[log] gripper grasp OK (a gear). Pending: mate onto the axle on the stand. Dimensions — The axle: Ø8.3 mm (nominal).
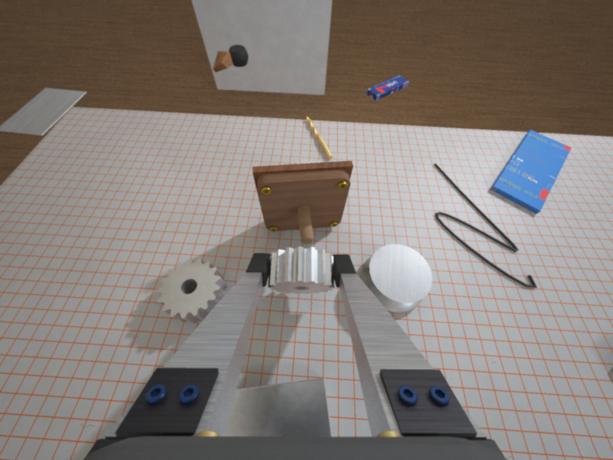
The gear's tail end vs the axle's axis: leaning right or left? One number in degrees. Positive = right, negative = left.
-7
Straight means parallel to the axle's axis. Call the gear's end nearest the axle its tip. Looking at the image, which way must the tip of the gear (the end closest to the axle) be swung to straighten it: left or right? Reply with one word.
left
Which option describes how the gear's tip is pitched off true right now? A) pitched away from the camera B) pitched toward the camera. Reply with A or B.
B
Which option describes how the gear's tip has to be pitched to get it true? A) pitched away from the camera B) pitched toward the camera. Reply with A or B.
A
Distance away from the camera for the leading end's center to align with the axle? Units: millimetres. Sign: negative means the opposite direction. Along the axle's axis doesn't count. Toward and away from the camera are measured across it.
3
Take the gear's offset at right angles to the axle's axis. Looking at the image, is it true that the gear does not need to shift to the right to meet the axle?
No
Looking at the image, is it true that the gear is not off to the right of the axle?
Yes
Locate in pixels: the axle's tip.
(307,241)
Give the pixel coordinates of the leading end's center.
(301,257)
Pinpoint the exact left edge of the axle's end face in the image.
(302,242)
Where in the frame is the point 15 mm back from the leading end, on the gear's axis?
(301,282)
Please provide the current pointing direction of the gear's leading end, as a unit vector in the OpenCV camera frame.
[0.01, -0.91, 0.41]
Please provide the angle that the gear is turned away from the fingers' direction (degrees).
45°
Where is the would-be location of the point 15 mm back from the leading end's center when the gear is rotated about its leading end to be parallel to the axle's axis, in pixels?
(304,281)
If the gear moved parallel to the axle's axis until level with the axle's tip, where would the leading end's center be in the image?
(300,240)
